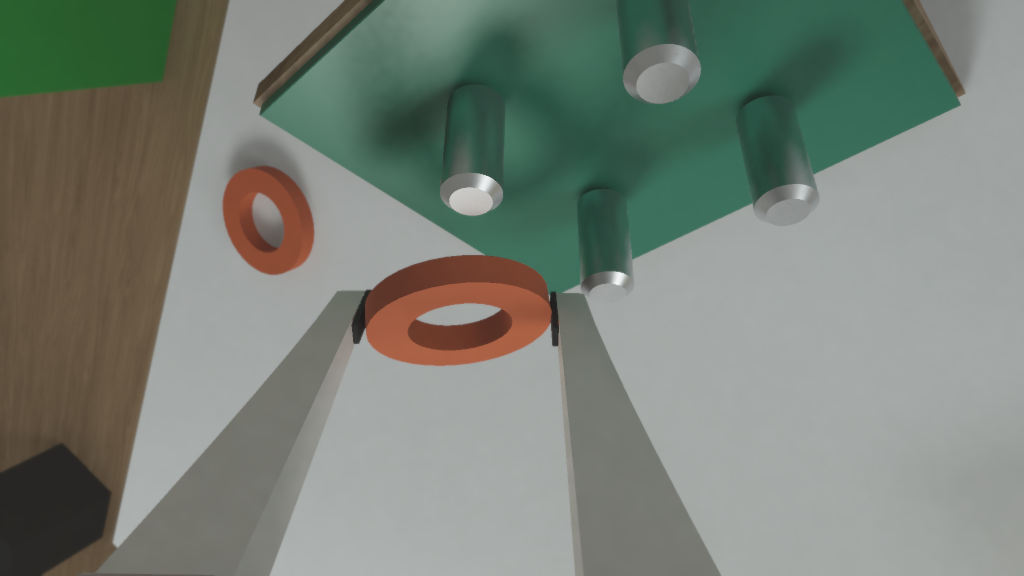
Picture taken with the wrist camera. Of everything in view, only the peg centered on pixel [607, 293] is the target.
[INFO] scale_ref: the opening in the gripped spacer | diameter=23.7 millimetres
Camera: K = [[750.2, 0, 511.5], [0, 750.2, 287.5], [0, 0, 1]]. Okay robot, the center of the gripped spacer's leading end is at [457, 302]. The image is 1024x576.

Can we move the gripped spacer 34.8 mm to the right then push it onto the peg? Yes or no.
No. Tilt the gripped spacer's tail end 8° to the left and 5° nearer to the camera, pivoting on its leading end. Then make that move, and guide it straight on.
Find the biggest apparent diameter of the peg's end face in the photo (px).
37 px
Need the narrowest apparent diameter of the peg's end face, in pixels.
20 px
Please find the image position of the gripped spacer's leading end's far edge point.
[463, 339]
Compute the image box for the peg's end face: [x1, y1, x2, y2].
[589, 283, 626, 303]
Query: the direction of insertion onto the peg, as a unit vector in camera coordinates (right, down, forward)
[0.01, -0.84, 0.55]
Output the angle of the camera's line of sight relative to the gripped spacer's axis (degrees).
62°
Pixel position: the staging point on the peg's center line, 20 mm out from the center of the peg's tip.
[612, 370]
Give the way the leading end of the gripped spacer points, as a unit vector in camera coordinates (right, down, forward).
[-0.13, -0.87, 0.47]
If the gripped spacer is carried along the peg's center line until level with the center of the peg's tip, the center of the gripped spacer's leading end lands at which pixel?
[458, 288]
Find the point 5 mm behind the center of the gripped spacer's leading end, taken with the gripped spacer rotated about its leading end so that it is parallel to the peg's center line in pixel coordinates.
[456, 320]
